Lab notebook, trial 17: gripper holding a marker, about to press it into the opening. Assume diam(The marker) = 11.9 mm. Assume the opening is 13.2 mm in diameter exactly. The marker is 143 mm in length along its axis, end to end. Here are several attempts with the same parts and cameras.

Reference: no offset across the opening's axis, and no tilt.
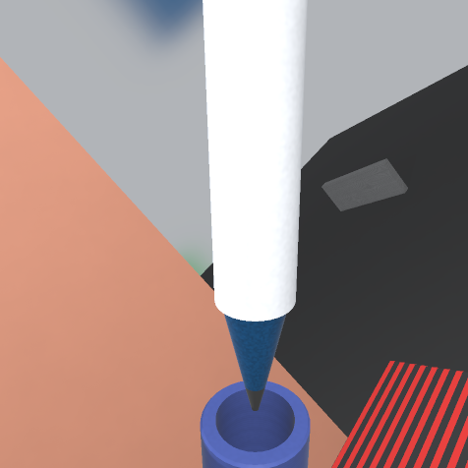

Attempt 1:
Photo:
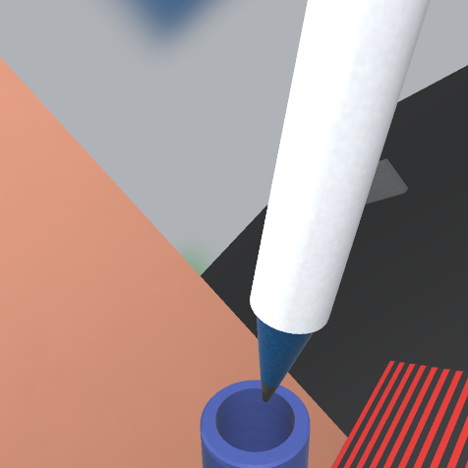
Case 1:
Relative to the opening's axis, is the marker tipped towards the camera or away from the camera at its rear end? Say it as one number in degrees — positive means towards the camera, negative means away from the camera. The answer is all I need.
8
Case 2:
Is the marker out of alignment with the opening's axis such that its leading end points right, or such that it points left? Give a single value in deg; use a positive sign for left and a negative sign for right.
9
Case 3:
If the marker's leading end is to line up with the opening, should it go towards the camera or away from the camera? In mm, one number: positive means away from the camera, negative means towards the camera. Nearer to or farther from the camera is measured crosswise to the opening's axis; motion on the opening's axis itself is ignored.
-2.7
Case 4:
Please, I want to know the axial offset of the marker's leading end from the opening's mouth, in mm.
1.3 mm

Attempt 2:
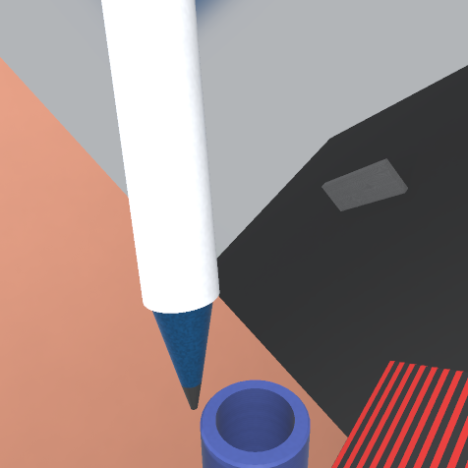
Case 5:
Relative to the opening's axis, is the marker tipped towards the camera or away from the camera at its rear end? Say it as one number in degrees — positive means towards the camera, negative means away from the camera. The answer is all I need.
-6
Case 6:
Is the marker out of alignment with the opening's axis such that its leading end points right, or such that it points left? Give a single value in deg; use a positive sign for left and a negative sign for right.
-3
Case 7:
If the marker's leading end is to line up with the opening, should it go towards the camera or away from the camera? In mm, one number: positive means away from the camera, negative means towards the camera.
-2.9
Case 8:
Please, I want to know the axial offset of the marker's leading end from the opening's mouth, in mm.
0.2 mm

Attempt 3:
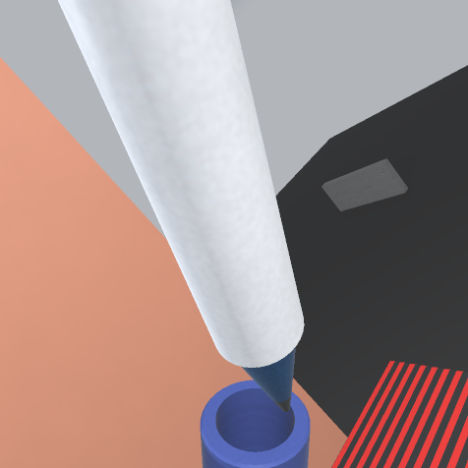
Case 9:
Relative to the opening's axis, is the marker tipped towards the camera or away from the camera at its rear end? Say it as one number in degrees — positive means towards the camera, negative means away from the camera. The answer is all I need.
17
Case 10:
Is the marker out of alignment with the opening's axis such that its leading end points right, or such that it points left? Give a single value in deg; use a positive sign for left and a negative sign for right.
-12
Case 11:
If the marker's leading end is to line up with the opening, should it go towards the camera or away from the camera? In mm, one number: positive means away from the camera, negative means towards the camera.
1.5
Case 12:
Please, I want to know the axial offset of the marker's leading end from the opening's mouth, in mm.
3.6 mm

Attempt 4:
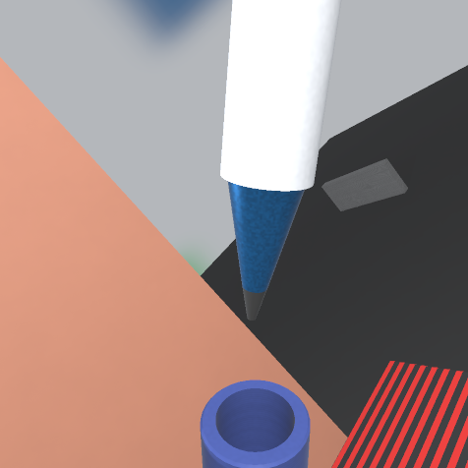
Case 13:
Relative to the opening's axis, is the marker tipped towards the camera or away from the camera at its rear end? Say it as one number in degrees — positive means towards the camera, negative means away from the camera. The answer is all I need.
-1
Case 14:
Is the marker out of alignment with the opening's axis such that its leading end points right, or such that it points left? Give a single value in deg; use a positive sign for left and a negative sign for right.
6
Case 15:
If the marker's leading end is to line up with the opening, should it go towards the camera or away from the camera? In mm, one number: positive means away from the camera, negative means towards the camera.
2.0
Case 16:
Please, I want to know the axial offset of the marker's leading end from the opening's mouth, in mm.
20.6 mm

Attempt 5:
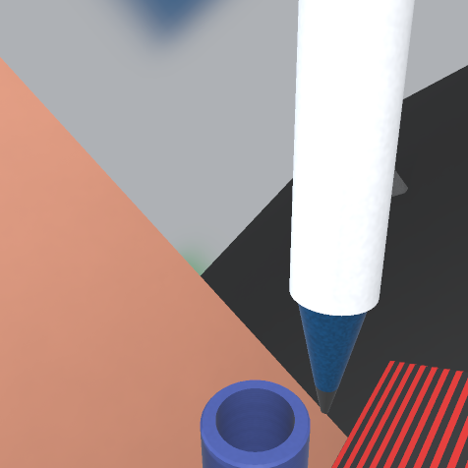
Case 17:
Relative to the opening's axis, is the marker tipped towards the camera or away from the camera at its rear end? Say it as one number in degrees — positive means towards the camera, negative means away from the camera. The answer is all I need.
0
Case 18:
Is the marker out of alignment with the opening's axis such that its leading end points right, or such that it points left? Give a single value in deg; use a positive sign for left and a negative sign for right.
0
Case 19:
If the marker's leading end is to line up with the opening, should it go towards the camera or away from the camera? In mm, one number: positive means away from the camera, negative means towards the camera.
2.7
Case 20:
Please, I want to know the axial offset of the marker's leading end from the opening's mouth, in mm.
5.3 mm

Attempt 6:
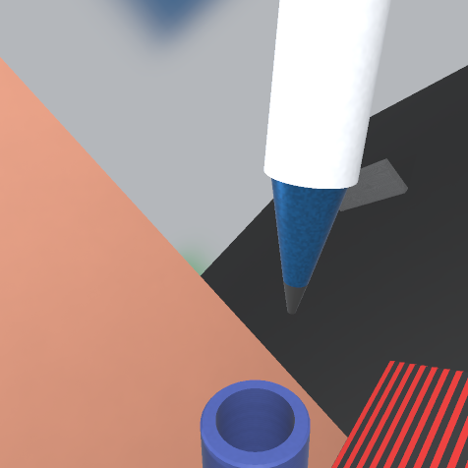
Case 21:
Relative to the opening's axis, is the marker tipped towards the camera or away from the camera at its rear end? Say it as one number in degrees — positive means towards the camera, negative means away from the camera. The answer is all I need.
2
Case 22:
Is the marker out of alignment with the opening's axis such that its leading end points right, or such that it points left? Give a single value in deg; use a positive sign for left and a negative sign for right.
5
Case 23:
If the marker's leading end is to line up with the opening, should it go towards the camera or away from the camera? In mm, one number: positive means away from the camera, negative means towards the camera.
0.6
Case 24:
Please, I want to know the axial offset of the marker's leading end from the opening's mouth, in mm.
21.0 mm

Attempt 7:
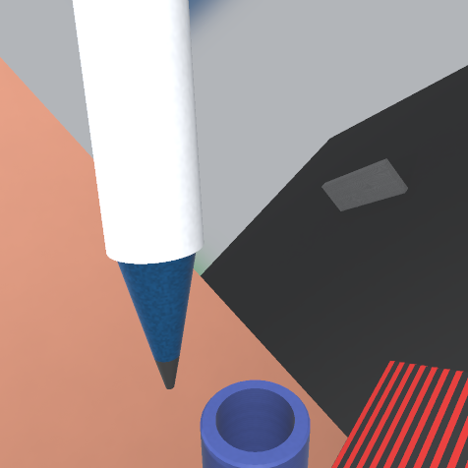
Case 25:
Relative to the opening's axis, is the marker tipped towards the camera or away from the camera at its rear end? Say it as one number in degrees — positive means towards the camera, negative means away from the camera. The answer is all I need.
-4
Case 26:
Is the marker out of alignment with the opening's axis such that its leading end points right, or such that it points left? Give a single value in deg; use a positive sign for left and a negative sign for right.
-1
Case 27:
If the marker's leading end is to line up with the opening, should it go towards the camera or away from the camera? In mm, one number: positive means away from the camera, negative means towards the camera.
5.3
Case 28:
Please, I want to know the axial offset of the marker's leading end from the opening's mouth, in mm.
12.7 mm
